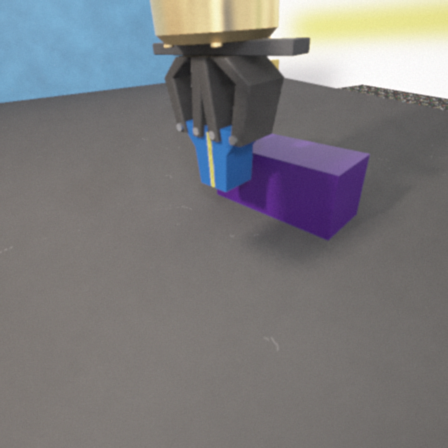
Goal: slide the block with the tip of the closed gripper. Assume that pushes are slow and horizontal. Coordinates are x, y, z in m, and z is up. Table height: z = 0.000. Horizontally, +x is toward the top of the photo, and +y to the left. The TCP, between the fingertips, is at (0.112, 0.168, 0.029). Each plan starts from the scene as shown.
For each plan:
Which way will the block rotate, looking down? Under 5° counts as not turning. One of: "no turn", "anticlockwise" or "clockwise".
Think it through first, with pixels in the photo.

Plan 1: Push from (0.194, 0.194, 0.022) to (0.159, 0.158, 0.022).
Center of mass: (282, 177)
Path: (196, 148) to (238, 161)
The line of the push goes through the center of mass.
That leaves almost no lever to turn it.
Answer: no turn

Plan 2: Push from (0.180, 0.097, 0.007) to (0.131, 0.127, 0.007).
Center of mass: (282, 177)
Path: (309, 165) to (283, 193)
The line of the push goes through the center of mass.
That leaves almost no lever to turn it.
Answer: no turn
